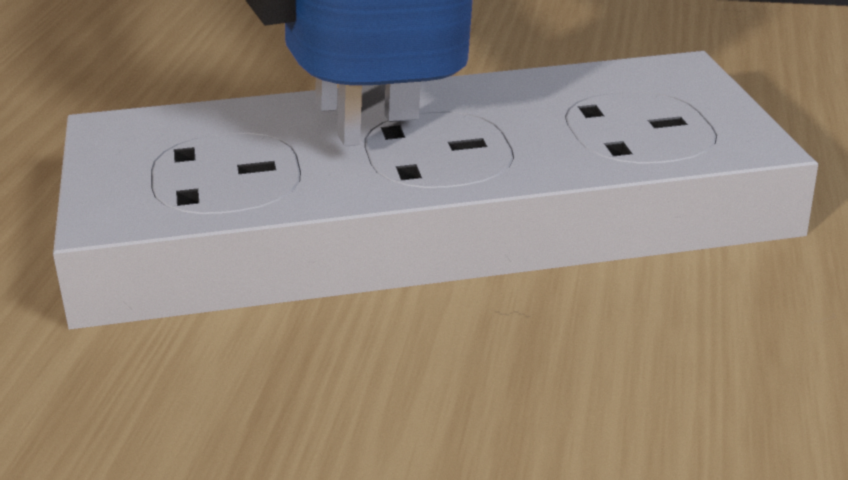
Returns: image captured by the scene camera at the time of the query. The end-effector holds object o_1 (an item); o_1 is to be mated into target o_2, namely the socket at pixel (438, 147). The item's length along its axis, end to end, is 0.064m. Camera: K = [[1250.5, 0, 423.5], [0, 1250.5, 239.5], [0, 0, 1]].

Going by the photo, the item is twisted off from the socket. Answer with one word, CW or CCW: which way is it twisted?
CCW
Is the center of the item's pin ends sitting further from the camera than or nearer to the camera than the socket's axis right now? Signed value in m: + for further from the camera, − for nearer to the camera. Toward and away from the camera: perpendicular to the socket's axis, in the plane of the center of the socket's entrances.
0.0091
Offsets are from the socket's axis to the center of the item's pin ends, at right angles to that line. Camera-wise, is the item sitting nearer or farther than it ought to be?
farther
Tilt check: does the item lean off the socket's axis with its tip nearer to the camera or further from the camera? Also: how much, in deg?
Nearer, 3 degrees
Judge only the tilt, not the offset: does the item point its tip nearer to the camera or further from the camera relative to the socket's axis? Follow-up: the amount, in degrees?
Nearer, 3 degrees
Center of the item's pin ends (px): (373, 120)
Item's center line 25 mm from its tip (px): (376, 26)
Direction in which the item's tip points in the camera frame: [-0.05, 0.88, 0.48]
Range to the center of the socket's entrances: 31.2 cm
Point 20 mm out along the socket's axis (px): (436, 73)
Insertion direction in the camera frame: [0.02, 0.85, 0.52]
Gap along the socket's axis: 0.0035 m
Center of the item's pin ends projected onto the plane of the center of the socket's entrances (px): (373, 133)
